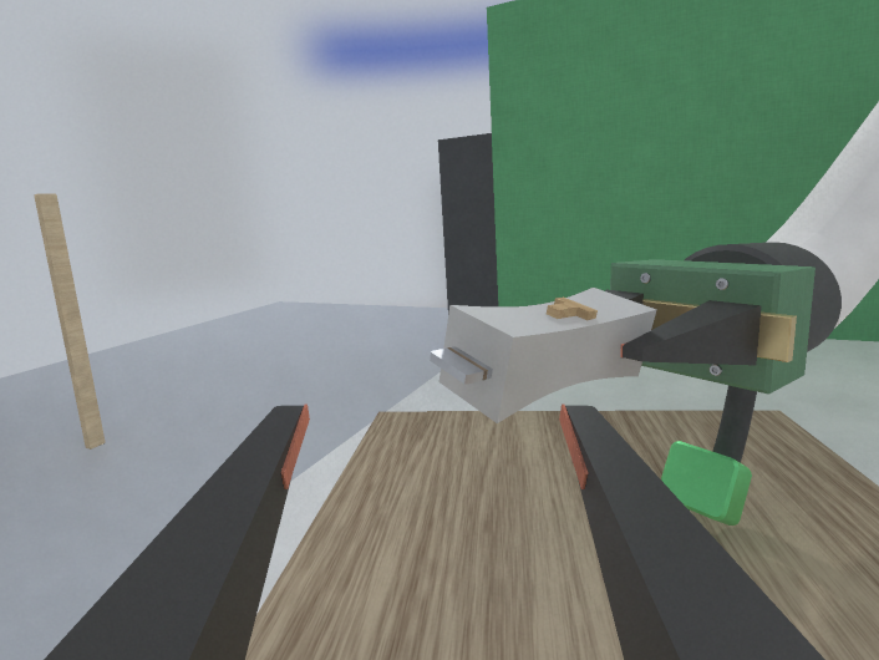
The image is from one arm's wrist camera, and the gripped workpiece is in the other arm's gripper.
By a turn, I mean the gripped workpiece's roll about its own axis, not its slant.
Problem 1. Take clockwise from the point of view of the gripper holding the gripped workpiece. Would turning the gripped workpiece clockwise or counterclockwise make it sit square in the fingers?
Clockwise
